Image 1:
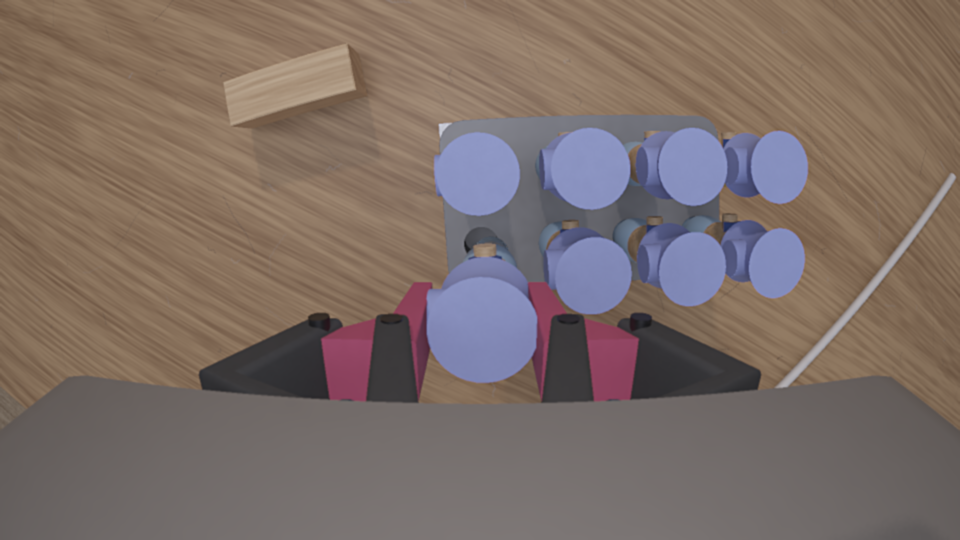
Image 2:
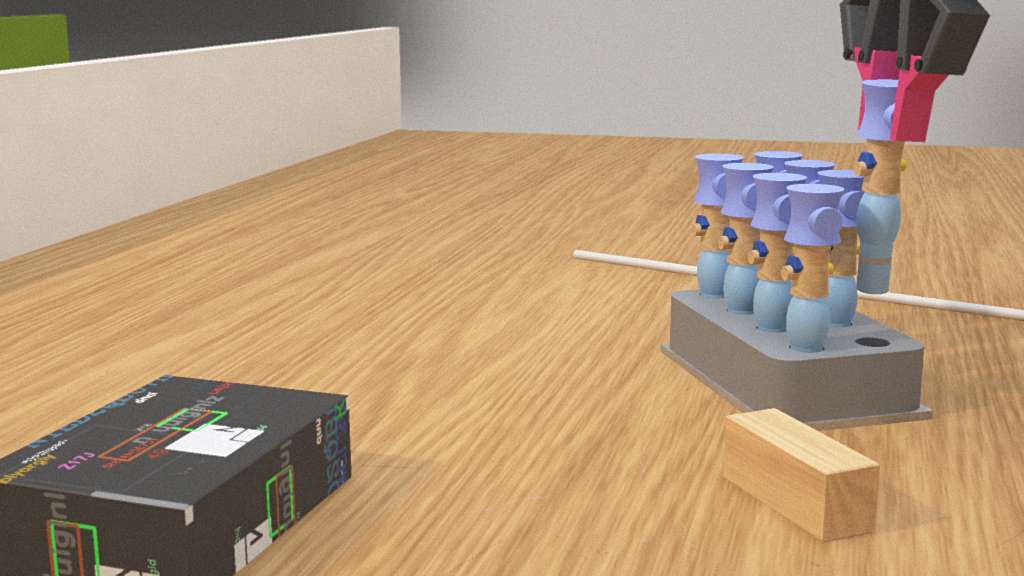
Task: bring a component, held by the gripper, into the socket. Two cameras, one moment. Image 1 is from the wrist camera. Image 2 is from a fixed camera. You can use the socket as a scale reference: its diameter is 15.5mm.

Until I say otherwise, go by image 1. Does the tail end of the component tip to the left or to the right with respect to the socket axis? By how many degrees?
Left, 3°
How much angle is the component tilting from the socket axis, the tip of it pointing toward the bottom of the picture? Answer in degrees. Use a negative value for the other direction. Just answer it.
0
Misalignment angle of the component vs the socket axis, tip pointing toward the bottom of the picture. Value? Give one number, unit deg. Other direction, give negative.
0
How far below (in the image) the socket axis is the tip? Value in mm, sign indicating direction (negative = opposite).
0
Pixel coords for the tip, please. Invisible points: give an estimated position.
[491, 253]
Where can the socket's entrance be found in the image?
[481, 244]
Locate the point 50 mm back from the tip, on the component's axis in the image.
[487, 284]
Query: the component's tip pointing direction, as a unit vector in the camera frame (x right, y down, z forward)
[0.04, -0.21, 0.98]
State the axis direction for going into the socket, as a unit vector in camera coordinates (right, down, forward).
[-0.01, -0.22, 0.98]
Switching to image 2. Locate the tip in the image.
[872, 290]
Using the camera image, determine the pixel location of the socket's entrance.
[872, 342]
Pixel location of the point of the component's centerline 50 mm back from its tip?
[882, 181]
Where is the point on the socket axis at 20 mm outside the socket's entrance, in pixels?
[875, 299]
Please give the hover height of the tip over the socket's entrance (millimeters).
23 mm
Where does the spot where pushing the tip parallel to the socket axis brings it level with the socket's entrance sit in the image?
[869, 340]
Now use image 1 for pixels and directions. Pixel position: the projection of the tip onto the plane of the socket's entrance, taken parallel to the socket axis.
[489, 244]
